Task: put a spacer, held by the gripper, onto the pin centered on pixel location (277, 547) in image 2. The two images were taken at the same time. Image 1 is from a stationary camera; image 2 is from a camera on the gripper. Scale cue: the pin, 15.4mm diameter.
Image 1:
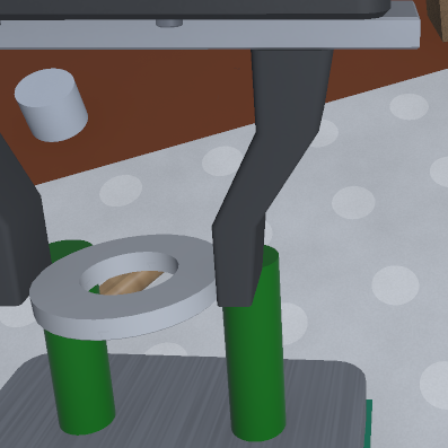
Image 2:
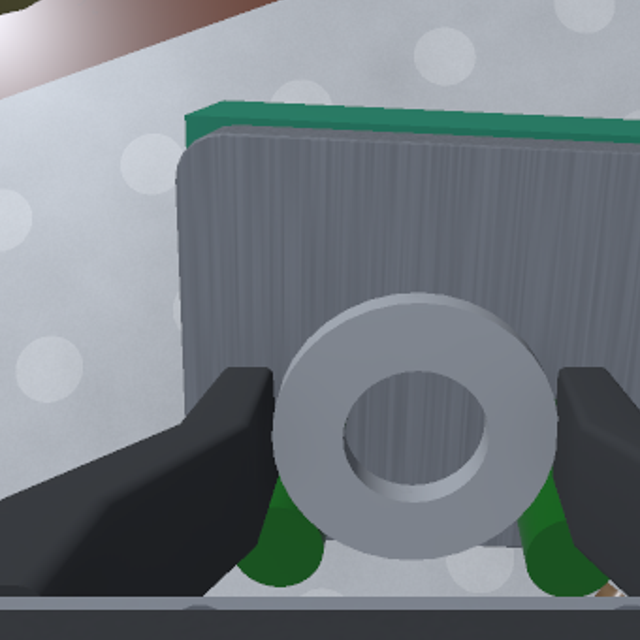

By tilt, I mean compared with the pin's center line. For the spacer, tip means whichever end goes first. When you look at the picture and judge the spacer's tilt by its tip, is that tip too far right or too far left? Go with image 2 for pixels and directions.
The tip is too far left.
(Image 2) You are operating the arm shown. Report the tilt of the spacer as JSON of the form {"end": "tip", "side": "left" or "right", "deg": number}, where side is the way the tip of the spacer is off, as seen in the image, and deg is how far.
{"end": "tip", "side": "left", "deg": 3.0}
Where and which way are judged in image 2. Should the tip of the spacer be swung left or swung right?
It should be swung right.
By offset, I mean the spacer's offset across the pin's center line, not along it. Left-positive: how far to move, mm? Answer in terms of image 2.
19 mm
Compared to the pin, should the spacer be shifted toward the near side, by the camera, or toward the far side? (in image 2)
Toward the far side, 27 mm.
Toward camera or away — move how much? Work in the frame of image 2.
27 mm away from the camera.
